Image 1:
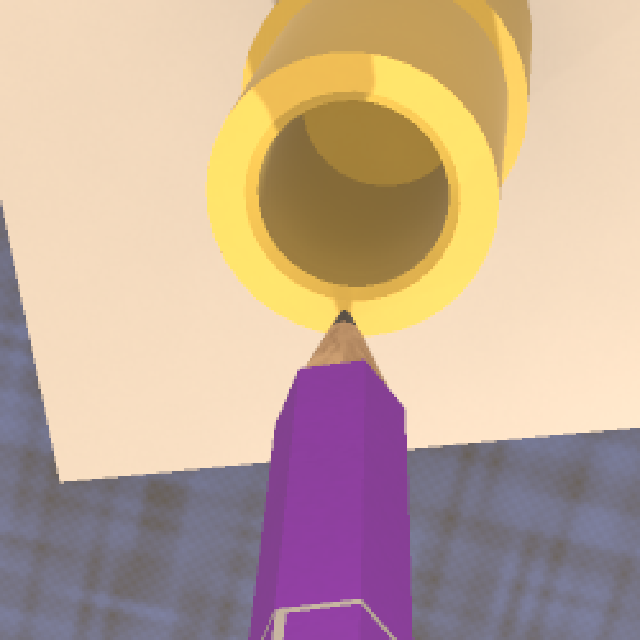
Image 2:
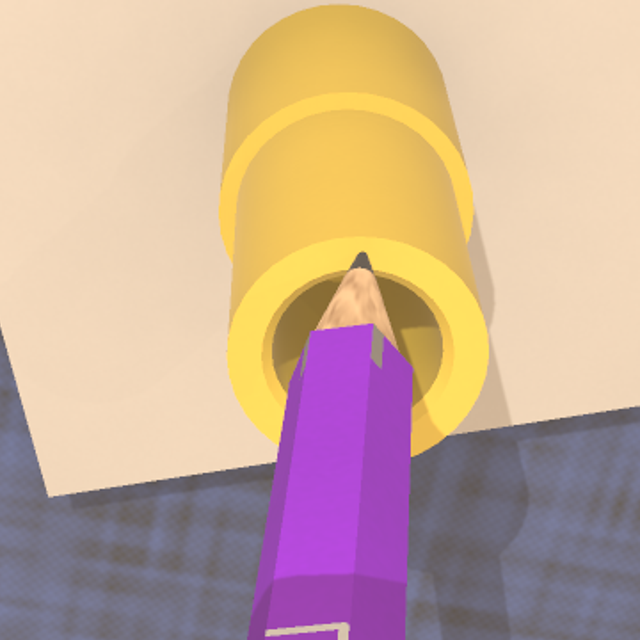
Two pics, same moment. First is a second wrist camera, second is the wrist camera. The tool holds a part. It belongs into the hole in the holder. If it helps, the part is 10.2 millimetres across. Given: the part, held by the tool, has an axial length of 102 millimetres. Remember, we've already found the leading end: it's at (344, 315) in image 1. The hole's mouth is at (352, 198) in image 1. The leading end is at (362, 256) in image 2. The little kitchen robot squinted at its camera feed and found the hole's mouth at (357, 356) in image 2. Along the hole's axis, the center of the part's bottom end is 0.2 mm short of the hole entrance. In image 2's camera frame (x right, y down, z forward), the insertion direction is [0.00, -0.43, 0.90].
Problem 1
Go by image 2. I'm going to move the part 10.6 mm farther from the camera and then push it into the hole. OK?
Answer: Not yet. Tilt the part's rear end 5° right, pivoting on its leading end. Then make that move, and guide it straight in.
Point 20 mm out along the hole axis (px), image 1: (327, 269)
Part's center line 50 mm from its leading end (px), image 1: (333, 571)
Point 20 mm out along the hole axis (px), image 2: (366, 465)
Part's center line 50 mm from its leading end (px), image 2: (332, 563)
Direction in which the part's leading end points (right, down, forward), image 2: [0.08, -0.43, 0.90]
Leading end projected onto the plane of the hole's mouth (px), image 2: (362, 255)
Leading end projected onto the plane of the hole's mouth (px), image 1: (345, 315)
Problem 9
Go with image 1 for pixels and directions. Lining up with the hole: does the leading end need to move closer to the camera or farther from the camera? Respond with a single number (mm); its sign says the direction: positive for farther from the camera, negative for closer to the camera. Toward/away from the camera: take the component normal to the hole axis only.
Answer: -10.4
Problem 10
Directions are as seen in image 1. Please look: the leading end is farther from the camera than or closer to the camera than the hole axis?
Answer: Farther
